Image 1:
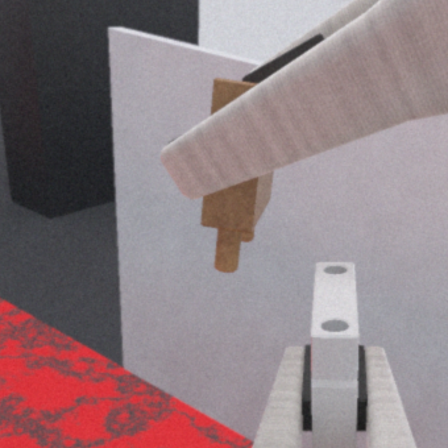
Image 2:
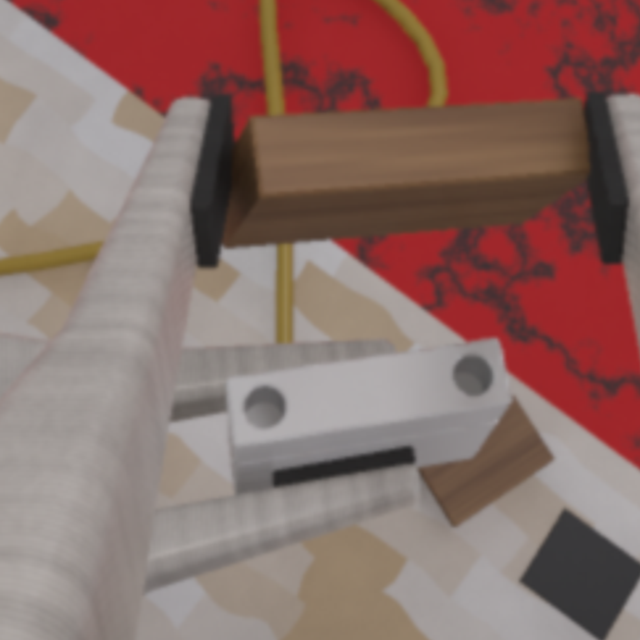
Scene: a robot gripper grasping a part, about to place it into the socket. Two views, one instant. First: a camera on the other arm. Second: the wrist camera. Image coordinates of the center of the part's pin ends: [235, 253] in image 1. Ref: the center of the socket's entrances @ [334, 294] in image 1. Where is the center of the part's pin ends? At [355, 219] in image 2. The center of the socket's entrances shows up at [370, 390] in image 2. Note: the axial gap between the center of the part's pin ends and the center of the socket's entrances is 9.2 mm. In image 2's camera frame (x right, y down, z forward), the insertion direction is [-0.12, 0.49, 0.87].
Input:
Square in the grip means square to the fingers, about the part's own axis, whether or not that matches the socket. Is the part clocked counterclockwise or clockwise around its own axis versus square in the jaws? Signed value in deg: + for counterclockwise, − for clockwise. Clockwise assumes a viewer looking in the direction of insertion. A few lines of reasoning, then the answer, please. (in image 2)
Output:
Across its leading end, its midline runs from [353, 203] to [358, 234]
Square in the fingers, that would run from [355, 203] to [355, 234]
So it's rolled about 8° counterclockwise
Final answer: 8
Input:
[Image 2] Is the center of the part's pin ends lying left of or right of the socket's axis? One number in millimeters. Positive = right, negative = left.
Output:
-7.7
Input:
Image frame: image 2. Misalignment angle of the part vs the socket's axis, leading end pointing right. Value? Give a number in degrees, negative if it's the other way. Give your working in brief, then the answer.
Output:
Leading end at [355, 219]
30 mm back along its center line: [418, 156]
If it were straight, that would be at [375, 123]
The difference has a component of 50.0 px right
At about 8.45 px/mm, that's 50.0 / 8.45 = 5.9 mm
Its tail end leans asin(5.9 / 30) = 11° that way, so its leading end points left
Final answer: -11
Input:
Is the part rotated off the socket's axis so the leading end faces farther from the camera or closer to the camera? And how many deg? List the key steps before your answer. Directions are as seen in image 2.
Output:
Leading end at [355, 219]
30 mm back along its center line: [418, 156]
If it were straight, that would be at [375, 123]
The difference has a component of 18.8 px closer to the camera
At about 7.56 px/mm, that's 18.8 / 7.56 = 2.5 mm
Its tail end leans asin(2.5 / 30) = 5° that way, so its leading end points farther from the camera
Final answer: farther, 5°
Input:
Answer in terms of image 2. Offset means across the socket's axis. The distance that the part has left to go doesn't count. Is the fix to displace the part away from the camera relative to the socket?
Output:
No
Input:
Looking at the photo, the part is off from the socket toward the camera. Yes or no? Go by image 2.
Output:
No
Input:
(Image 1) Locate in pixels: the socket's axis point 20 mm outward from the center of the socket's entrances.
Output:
[335, 206]
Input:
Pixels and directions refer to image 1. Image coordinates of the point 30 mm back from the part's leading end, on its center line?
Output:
[251, 108]
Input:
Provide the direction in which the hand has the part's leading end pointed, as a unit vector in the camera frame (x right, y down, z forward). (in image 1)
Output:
[-0.15, 0.93, 0.34]
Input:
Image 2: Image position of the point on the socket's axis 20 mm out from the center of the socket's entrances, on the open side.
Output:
[384, 347]
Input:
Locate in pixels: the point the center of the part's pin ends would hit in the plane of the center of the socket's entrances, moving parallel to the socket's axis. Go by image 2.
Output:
[350, 243]
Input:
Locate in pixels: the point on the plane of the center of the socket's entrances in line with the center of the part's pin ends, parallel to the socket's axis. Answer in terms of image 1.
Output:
[238, 292]
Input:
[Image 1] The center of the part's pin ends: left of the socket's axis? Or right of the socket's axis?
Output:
left
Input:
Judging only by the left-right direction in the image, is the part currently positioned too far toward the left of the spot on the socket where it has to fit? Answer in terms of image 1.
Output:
Yes
